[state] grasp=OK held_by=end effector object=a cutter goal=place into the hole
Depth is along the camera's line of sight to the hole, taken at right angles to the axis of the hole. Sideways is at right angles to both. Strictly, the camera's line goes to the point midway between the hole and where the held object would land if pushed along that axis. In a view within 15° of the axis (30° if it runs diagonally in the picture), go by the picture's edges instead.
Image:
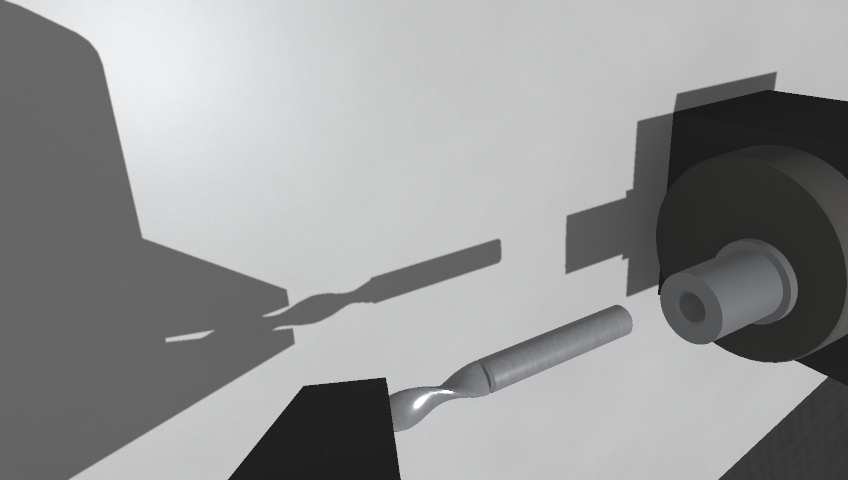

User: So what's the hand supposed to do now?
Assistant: Shift the cutter 0.4 cm down in the image and 0.3 cm away from the camera. Then push it straight in.
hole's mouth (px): (689,308)
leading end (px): (623,318)
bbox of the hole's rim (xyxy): [677, 293, 703, 323]
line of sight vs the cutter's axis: 50.4°
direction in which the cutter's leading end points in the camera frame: [0.86, -0.25, 0.44]
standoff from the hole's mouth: 2.2 cm
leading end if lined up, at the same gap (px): (622,338)
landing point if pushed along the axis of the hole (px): (691,290)
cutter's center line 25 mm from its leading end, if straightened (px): (532,356)
